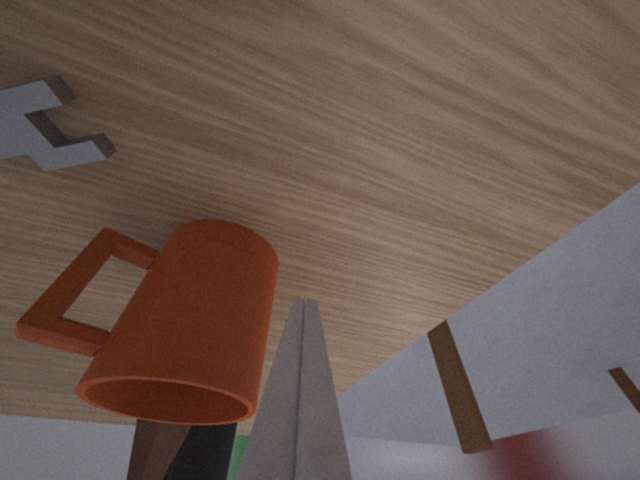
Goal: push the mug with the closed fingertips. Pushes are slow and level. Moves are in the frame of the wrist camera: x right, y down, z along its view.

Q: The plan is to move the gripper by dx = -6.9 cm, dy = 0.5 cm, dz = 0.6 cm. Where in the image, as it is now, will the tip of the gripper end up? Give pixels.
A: (152, 311)

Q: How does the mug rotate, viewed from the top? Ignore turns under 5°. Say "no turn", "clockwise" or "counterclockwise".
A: counterclockwise
